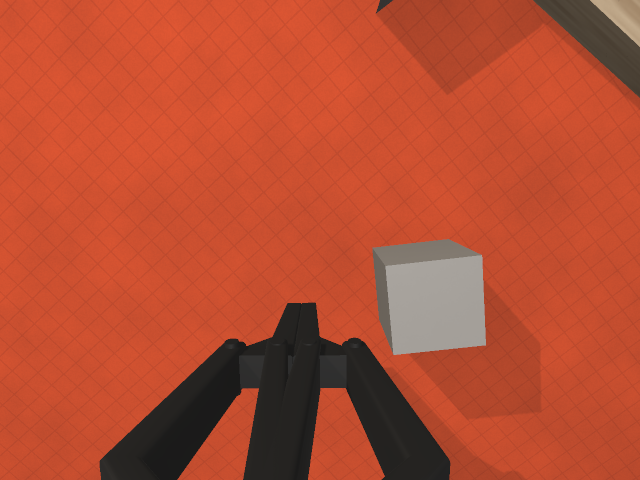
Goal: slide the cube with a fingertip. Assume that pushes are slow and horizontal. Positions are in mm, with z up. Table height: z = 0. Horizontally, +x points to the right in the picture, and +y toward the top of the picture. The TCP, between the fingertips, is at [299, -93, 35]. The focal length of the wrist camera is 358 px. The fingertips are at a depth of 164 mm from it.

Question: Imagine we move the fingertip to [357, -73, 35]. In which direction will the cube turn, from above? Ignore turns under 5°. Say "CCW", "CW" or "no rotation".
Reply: CW
